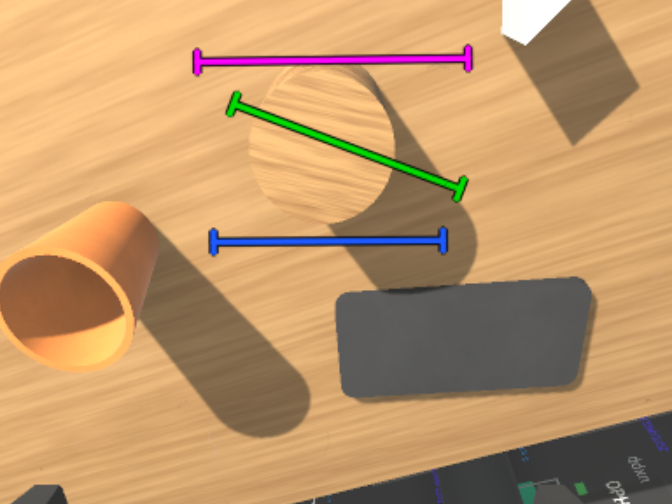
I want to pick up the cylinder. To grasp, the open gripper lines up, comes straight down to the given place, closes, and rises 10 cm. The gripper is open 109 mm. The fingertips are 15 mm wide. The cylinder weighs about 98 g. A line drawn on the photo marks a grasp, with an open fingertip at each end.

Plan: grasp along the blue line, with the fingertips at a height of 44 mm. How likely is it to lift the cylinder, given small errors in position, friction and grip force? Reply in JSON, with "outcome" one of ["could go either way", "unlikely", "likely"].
{"outcome": "unlikely"}
